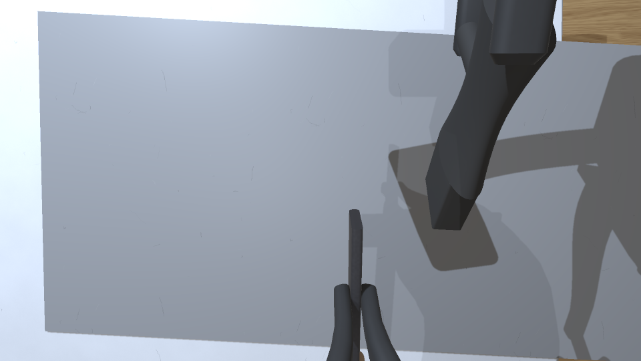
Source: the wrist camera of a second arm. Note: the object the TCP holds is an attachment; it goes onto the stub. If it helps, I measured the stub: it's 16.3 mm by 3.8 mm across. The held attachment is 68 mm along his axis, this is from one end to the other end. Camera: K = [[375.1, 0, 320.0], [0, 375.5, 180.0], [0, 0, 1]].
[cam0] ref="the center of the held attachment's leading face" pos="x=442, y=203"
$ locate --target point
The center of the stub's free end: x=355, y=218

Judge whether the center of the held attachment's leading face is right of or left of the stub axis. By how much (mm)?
29.3 mm right

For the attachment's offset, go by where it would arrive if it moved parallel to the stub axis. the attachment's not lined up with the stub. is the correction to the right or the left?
to the left
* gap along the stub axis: 5.8 mm
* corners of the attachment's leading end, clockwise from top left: x=425, y=178, x=451, y=179, x=461, y=230, x=431, y=229

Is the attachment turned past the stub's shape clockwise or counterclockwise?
clockwise

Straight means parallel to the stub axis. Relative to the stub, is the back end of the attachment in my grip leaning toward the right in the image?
Yes

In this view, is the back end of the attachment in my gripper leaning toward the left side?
No
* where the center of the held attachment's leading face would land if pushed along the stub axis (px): x=440, y=218
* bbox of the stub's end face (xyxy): [349, 209, 362, 229]

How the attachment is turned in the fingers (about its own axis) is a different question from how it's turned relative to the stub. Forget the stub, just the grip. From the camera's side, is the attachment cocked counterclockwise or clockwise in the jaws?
counterclockwise

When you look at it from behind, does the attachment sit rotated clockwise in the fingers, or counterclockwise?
counterclockwise

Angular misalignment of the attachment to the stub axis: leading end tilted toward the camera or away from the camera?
away

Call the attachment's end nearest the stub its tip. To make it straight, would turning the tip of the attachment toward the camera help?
Yes
